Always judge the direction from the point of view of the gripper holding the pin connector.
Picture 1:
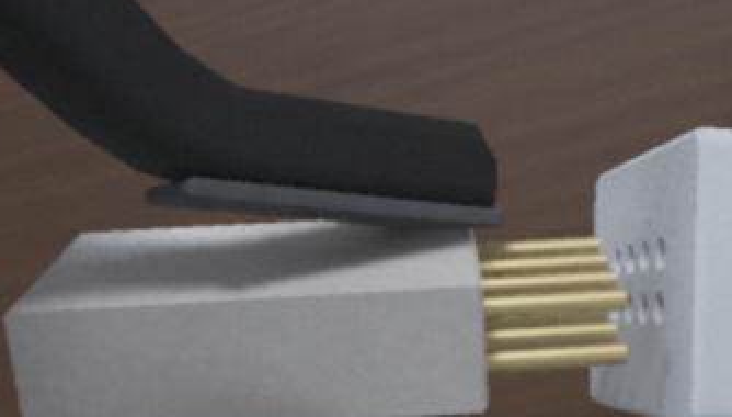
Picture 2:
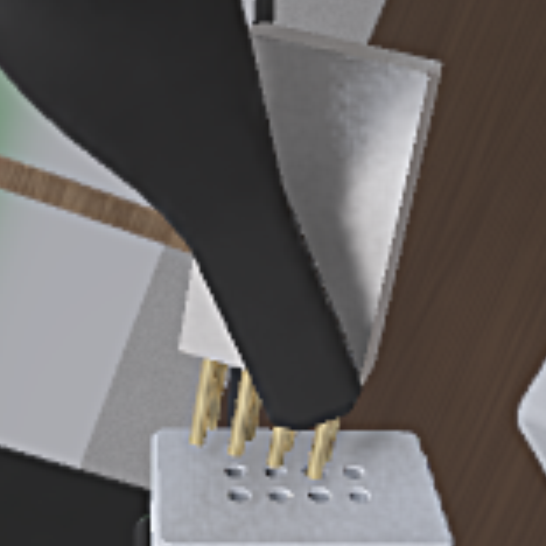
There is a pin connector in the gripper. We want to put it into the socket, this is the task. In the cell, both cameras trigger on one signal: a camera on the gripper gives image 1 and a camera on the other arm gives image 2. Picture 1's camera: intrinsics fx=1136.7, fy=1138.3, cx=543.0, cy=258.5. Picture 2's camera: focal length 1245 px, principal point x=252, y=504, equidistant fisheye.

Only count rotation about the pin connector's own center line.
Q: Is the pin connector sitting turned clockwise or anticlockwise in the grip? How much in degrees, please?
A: 22° clockwise
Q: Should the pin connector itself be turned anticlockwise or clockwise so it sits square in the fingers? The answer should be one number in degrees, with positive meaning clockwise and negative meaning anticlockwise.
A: -22
